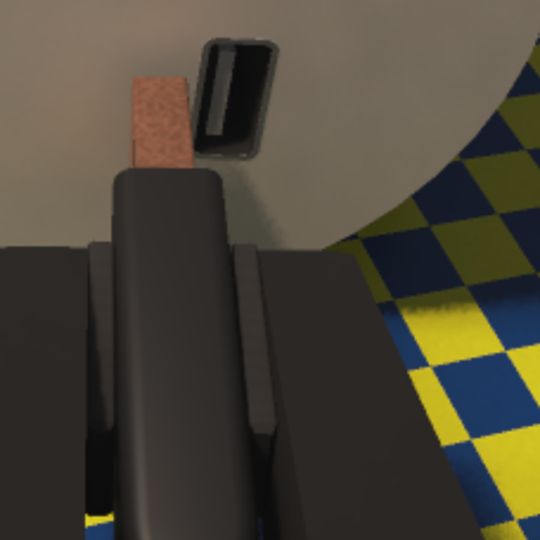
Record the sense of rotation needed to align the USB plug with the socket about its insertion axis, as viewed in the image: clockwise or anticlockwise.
clockwise
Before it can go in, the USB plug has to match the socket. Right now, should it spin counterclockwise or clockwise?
clockwise
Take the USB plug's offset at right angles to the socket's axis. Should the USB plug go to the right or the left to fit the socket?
It should go to the right.
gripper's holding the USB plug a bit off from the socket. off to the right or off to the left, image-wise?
to the left
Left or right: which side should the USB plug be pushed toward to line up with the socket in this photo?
right
